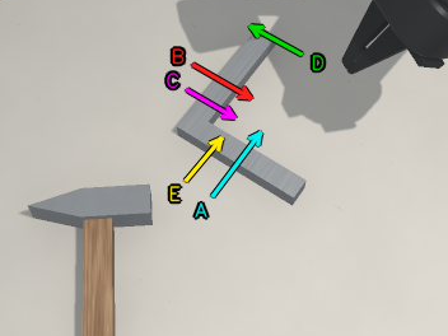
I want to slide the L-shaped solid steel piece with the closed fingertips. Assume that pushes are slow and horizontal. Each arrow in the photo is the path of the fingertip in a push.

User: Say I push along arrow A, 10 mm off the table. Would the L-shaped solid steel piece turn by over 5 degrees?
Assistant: Yes.
